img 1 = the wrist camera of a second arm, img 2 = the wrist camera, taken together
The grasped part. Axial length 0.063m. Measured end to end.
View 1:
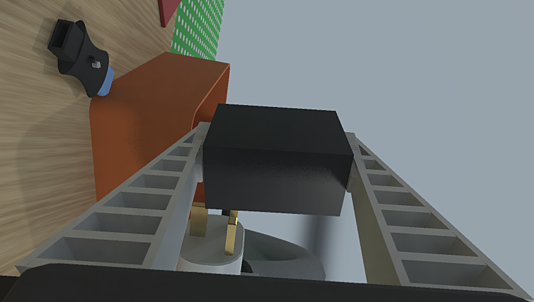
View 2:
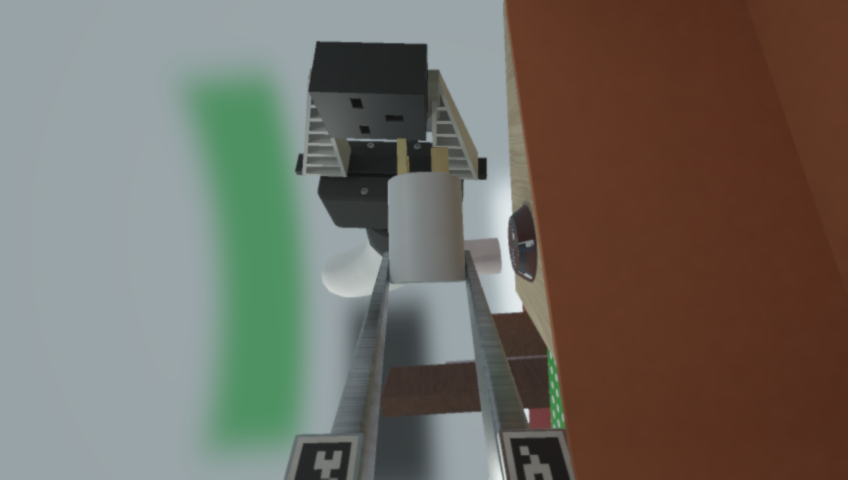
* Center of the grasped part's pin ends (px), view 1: [215, 205]
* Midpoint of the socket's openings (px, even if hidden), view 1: [264, 182]
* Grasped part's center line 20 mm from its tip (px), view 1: [212, 239]
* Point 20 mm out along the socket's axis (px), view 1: [261, 216]
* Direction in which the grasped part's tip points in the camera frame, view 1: [0.14, -0.93, -0.35]
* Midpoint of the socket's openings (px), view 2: [379, 118]
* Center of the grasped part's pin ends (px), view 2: [423, 148]
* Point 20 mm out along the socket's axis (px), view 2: [376, 153]
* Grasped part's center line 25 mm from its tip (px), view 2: [425, 200]
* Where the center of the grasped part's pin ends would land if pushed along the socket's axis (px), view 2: [425, 112]
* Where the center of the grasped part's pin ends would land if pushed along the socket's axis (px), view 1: [214, 172]
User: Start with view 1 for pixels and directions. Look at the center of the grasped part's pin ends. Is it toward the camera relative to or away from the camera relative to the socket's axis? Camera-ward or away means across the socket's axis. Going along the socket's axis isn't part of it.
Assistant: Away
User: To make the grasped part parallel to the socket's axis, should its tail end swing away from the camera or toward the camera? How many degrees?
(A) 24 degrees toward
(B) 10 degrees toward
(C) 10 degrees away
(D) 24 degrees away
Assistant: C
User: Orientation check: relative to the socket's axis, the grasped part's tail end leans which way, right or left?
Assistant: Left
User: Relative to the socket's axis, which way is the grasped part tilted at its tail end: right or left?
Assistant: Left
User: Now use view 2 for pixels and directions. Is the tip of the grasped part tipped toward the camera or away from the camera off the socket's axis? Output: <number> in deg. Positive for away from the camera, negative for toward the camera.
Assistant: -9
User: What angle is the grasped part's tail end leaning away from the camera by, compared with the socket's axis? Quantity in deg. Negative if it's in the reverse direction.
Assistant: 9
